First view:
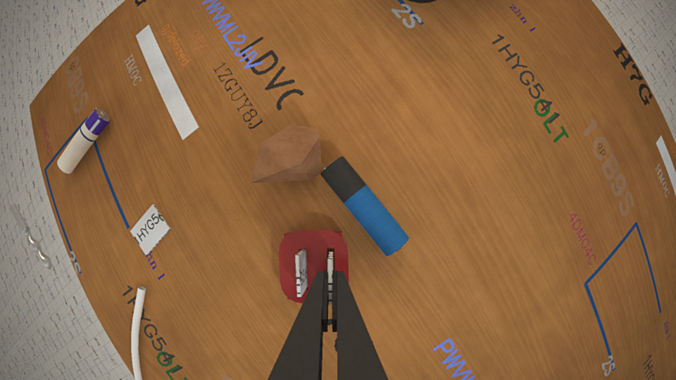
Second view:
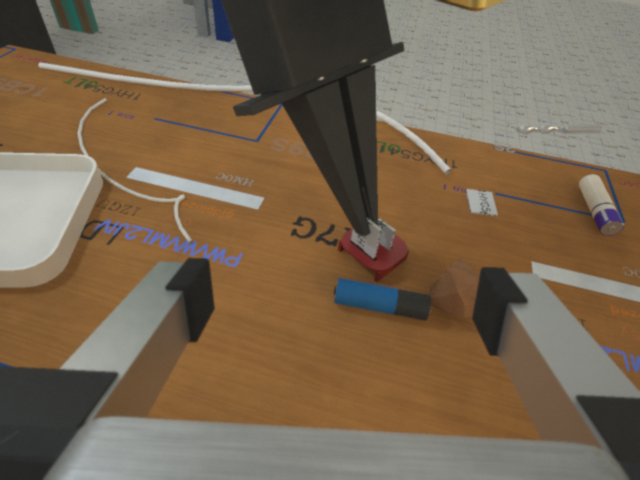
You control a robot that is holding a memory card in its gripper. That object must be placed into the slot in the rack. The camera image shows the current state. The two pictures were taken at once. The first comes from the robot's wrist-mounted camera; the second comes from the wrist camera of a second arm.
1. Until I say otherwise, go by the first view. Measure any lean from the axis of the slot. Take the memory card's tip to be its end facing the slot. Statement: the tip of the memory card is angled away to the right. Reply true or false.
false

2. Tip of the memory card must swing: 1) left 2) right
2

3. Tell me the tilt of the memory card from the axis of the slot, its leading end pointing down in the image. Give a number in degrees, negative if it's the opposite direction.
1

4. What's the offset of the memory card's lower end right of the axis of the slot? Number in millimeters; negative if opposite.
0

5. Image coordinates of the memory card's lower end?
(331, 271)

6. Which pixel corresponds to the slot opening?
(331, 269)

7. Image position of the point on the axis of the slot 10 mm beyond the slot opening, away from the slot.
(330, 272)

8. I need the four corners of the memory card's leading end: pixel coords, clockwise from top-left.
(329, 251), (332, 251), (333, 290), (329, 290)

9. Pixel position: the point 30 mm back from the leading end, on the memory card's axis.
(330, 281)

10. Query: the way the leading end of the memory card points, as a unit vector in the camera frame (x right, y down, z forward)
[0.00, 0.08, 1.00]

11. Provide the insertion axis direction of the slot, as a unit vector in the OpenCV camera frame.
[0.05, 0.06, 1.00]

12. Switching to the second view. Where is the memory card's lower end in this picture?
(362, 248)

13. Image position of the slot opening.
(363, 249)

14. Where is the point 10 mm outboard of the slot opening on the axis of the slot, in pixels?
(365, 240)

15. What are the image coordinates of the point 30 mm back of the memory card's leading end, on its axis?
(368, 222)

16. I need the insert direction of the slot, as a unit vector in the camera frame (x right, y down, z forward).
[-0.07, 0.68, 0.73]

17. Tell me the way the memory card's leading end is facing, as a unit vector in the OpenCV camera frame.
[-0.04, 0.65, 0.76]

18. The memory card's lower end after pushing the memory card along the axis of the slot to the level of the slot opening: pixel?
(362, 249)

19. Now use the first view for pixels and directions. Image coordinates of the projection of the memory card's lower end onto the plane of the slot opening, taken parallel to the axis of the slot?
(331, 271)
